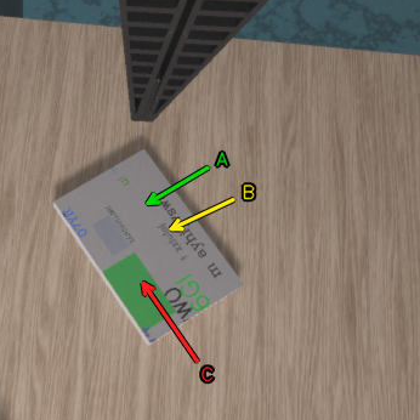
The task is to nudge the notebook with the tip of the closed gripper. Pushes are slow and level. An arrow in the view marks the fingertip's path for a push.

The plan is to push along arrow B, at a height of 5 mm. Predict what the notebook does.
It slides along with almost no turn.
